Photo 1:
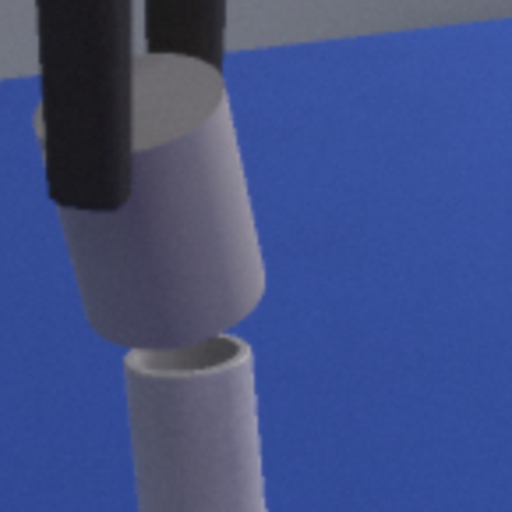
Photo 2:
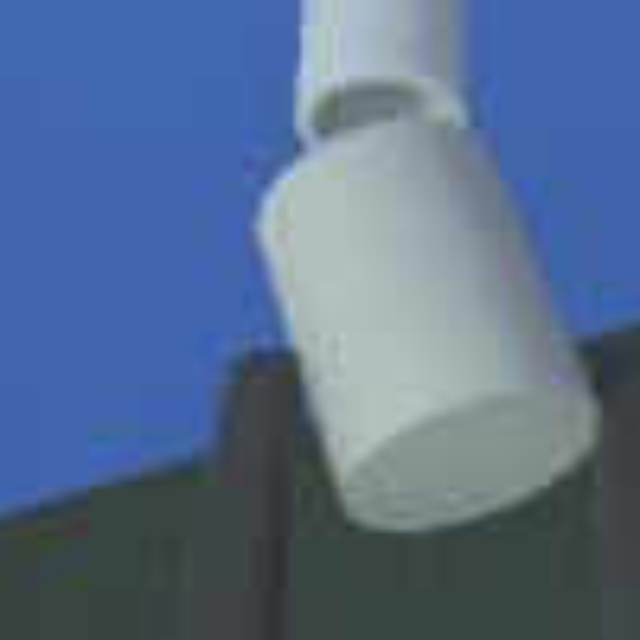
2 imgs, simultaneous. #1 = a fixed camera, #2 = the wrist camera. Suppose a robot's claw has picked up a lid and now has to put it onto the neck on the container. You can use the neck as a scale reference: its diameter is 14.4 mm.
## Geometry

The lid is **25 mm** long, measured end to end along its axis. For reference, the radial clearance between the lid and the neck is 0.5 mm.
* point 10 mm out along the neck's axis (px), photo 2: (378, 223)
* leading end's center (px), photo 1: (176, 295)
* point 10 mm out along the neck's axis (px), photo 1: (179, 268)
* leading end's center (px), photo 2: (376, 195)
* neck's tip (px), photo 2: (381, 124)
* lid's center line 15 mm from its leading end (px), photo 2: (431, 347)
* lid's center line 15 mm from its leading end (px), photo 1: (149, 183)
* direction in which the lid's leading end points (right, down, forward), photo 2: [-0.31, -0.77, 0.56]
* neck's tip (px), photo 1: (187, 353)
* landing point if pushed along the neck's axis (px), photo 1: (181, 352)
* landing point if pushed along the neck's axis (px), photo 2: (378, 129)
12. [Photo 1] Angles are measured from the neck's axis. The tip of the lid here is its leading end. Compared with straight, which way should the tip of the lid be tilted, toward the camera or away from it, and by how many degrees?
Toward the camera, 17°
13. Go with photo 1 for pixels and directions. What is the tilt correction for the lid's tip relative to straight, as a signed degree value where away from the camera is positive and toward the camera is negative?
-17°
